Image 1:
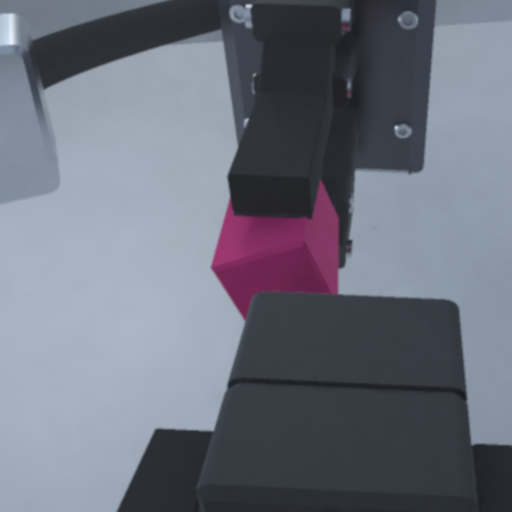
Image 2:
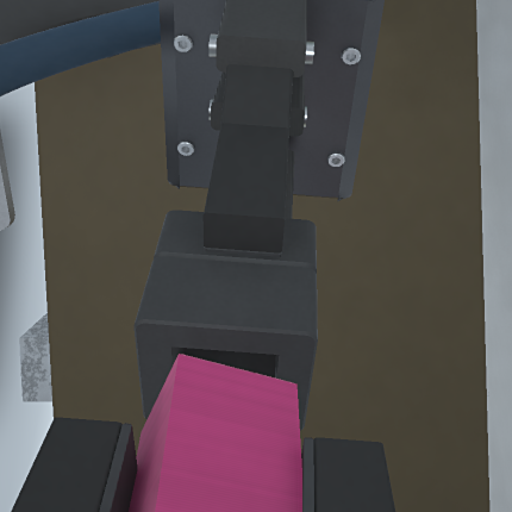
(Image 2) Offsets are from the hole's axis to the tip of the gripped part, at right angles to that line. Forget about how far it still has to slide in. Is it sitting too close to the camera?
Yes
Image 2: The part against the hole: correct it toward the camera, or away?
away
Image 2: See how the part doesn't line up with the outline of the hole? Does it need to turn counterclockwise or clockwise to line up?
counterclockwise
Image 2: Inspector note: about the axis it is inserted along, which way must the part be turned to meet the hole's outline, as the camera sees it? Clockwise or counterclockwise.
counterclockwise
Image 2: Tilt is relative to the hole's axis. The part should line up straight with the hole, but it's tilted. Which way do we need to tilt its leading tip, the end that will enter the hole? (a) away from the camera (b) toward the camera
b
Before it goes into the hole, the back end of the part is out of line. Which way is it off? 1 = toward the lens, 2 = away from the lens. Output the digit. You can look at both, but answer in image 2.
1
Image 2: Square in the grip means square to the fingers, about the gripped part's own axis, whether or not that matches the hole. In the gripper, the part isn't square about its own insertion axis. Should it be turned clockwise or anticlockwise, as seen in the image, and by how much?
anticlockwise, 19°
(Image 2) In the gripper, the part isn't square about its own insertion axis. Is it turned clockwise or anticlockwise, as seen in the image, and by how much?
clockwise, 19°
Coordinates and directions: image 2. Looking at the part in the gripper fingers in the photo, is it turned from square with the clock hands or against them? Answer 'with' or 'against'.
with
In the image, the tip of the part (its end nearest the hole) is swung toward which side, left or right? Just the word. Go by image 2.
left
